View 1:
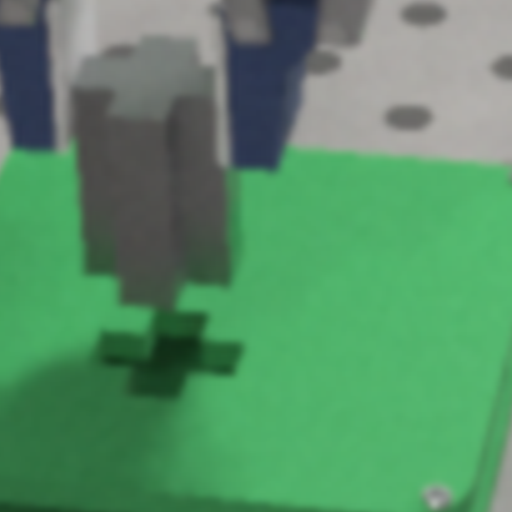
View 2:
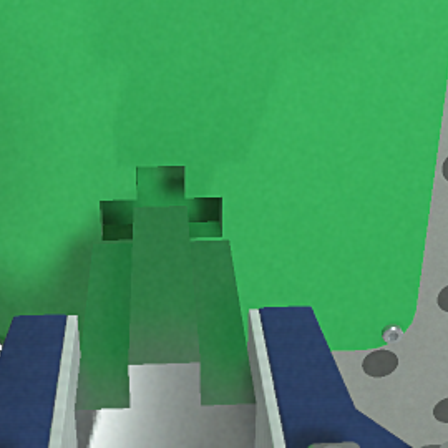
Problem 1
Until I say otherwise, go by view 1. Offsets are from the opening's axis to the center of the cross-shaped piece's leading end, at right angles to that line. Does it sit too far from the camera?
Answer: Yes.
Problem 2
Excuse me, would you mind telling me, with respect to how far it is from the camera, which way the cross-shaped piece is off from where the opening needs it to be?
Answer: Too far from the camera
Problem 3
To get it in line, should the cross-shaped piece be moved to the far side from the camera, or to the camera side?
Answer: To the camera side, 2.0 mm.
